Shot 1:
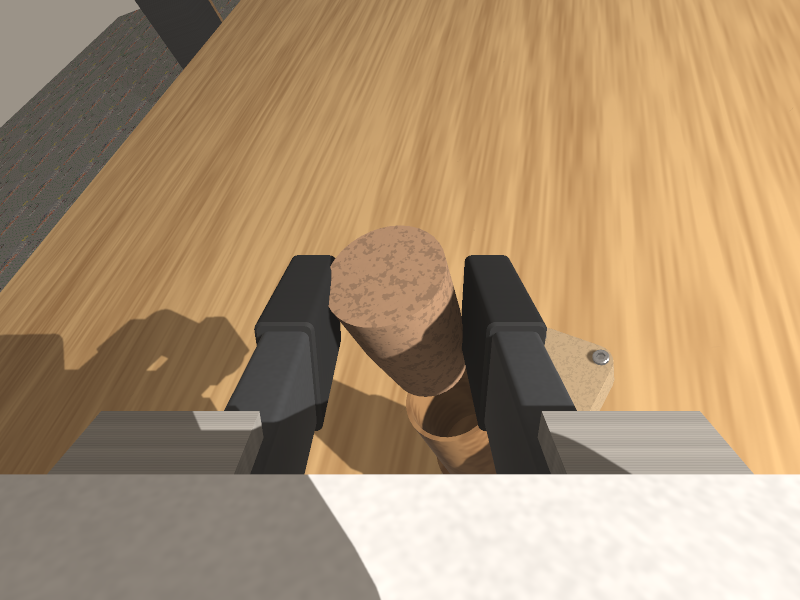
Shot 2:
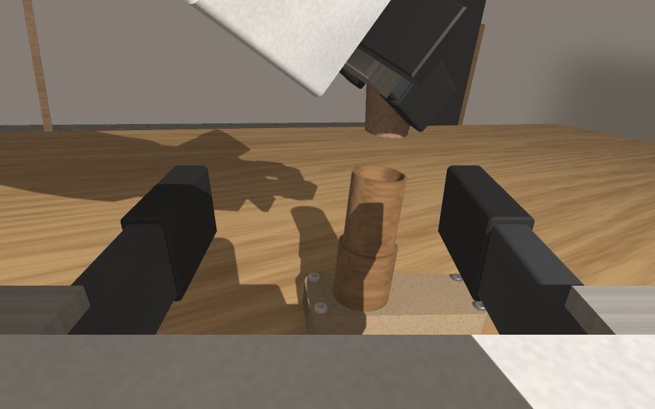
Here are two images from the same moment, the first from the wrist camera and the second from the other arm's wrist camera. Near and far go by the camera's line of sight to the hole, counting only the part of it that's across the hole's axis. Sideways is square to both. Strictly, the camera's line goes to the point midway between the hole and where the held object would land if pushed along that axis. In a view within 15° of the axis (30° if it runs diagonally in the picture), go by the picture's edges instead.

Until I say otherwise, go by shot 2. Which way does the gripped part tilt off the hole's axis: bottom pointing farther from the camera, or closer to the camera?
farther
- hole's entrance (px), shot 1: [449, 396]
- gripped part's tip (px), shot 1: [429, 361]
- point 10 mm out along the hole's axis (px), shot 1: [439, 379]
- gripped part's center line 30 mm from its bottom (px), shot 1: [392, 291]
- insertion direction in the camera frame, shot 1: [0.34, 0.59, 0.74]
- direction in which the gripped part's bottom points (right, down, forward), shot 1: [0.29, 0.56, 0.78]
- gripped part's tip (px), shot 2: [386, 131]
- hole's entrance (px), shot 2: [379, 173]
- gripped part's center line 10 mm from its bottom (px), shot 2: [389, 109]
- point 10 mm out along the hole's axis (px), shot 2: [382, 152]
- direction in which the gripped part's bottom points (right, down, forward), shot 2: [-0.10, 0.89, 0.44]
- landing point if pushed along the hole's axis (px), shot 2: [379, 173]
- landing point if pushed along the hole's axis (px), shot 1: [449, 397]
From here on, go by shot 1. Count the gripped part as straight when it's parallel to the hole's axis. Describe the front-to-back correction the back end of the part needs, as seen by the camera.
Leaning away from the camera
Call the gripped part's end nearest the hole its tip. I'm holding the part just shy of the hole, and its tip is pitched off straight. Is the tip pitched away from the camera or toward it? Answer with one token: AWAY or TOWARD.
AWAY
